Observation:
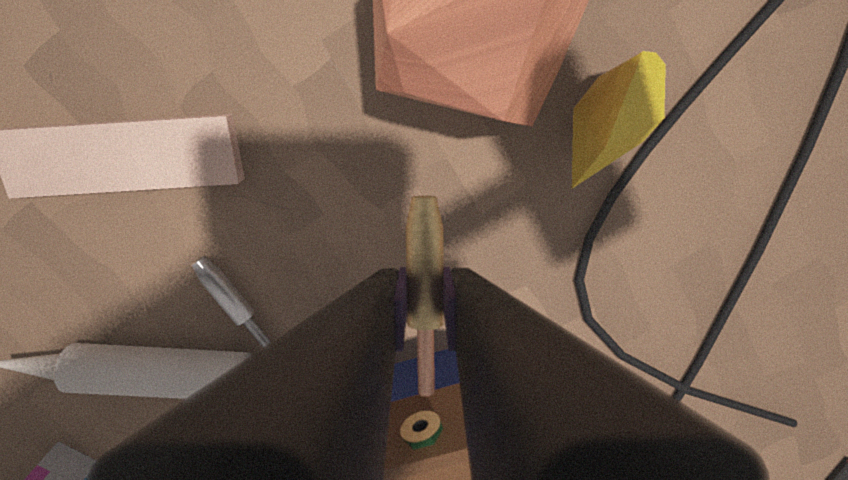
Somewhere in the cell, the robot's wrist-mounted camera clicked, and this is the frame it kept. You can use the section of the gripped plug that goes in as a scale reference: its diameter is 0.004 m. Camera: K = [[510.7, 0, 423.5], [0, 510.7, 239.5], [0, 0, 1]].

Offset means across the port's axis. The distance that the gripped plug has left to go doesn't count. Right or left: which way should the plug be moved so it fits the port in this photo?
left
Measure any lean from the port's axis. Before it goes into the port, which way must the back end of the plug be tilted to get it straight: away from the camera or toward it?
The back end must be tilted 7° toward the camera.
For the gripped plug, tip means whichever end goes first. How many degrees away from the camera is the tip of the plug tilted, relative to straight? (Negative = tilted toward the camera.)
-7°
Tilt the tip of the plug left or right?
Right
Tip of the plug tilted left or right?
Left
